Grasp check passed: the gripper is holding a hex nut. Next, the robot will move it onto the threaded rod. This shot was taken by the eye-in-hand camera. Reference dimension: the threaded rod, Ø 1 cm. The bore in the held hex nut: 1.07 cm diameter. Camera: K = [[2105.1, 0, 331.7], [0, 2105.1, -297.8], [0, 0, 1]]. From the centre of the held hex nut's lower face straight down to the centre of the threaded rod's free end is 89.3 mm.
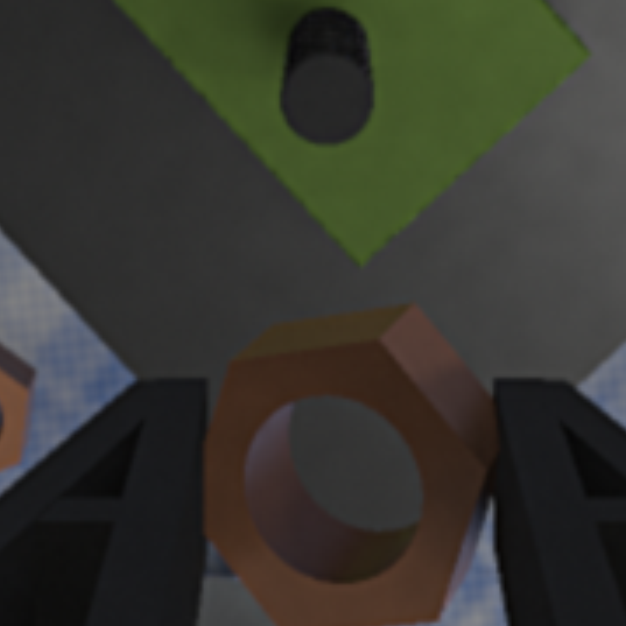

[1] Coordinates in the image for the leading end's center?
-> [371, 442]
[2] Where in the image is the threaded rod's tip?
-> [327, 100]
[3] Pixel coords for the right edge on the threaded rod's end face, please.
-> [373, 100]
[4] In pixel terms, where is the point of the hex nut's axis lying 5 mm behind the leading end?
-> [349, 469]
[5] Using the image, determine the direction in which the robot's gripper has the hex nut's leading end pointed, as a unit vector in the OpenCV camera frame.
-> [0.28, 0.02, 0.96]
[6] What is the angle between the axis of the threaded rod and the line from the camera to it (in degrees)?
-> 11°
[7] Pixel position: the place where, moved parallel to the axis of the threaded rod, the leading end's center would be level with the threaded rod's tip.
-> [355, 139]
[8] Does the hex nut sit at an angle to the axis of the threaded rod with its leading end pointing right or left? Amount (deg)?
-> right, 16°
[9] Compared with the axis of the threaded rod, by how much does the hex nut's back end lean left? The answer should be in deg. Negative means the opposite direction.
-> 16
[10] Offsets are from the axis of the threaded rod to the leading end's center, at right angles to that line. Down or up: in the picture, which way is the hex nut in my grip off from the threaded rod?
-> down
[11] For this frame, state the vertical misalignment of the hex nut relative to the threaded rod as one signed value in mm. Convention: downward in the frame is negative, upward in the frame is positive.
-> -4.1 mm
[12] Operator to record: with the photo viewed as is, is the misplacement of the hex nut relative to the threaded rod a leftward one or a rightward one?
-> Rightward
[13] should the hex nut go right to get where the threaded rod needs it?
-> no
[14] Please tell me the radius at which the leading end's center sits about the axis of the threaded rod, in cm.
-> 0.50 cm
